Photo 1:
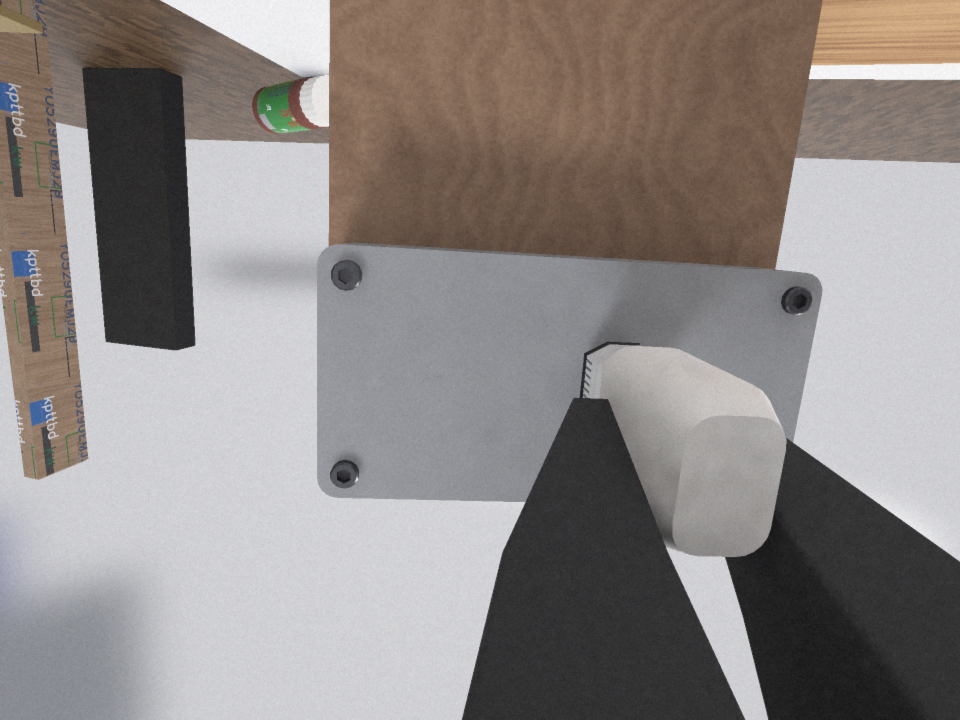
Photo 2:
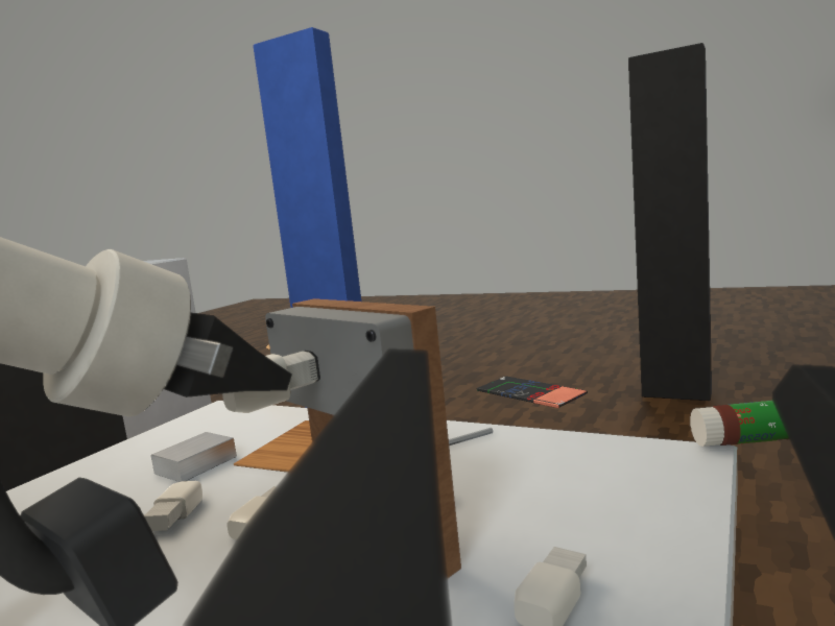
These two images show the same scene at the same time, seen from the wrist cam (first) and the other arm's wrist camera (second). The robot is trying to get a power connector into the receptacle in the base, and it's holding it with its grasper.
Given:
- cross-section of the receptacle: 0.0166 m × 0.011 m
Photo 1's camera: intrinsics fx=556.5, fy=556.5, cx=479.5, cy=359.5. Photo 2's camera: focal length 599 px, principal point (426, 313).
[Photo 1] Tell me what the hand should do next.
It's lined up and straight, so push it straight in.

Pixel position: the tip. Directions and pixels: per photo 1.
(610, 384)

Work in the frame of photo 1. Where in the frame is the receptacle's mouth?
(608, 382)

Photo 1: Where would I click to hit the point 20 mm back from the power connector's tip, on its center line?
(647, 417)

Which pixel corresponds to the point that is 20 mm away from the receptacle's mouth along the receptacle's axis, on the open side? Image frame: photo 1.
(644, 414)

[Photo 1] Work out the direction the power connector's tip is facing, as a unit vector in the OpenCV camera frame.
[-0.08, -0.22, 0.97]

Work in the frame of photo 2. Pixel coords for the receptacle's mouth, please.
(313, 366)

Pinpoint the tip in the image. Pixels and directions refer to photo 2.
(310, 367)

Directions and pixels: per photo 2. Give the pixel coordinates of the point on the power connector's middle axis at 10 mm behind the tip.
(294, 372)

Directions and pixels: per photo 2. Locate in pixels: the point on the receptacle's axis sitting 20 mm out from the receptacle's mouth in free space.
(279, 377)

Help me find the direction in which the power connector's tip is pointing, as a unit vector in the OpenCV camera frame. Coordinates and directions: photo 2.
[0.70, -0.20, 0.68]

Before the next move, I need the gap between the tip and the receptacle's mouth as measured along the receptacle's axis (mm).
1.4

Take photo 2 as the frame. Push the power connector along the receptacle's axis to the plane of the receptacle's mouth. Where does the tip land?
(313, 366)

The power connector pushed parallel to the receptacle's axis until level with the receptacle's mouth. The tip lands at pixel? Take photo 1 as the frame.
(608, 382)
